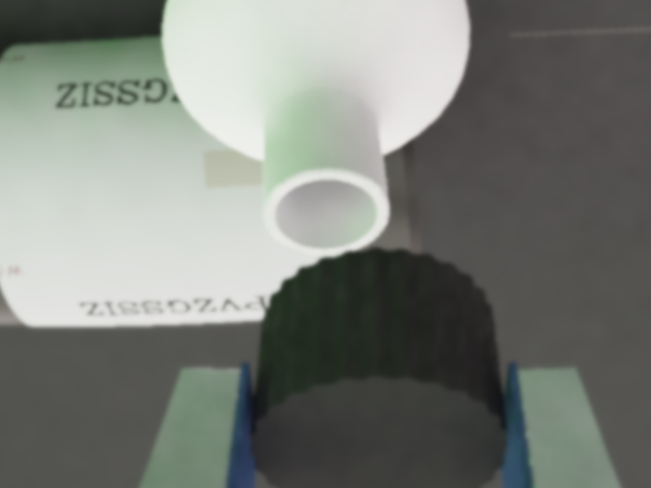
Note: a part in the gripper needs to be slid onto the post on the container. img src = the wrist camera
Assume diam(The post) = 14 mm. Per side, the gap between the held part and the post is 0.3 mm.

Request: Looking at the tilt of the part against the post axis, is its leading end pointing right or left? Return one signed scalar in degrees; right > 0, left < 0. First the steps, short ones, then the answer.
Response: Leading end at (378, 328)
10 mm back along its center line: (378, 415)
If it were straight, that would be at (387, 420)
The difference has a component of 8.8 px left
At about 12.19 px/mm, that's 8.8 / 12.19 = 0.7 mm
Its rear end leans asin(0.7 / 10) = 4° that way, so its leading end points right
Answer: 4

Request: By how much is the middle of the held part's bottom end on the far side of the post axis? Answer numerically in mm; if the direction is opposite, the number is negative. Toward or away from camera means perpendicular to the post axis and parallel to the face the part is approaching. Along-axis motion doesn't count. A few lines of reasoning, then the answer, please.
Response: Leading end at (378, 328), post at (326, 215)
Gap along the axis ≈ 23.0 mm
Pushed straight on, it lands at (360, 156)
Its miss has a component of 55.9 px closer to the camera
Scale that way ≈ 6.47 px/mm
Offset = 55.9 / 6.47 = 8.6 mm
Answer: -8.6

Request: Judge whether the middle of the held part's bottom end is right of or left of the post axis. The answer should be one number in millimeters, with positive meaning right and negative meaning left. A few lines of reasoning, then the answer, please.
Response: Leading end at (378, 328), post at (326, 215)
Gap along the axis ≈ 23.0 mm
Pushed straight on, it lands at (360, 156)
Its miss has a component of 39.0 px right
Scale that way ≈ 9.26 px/mm
Offset = 39.0 / 9.26 = 4.2 mm
Answer: 4.2

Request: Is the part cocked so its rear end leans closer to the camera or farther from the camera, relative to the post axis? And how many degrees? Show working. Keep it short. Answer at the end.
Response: If it were straight, the part would be seen about 53° from end-on
It's seen about 48° from end-on
Its rear end leans 53 - 48 = 5° closer to the camera, so its leading end points farther from the camera
Answer: 5 degrees closer
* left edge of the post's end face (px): (263, 219)
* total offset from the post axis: 9.6 mm
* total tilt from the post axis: 6 degrees
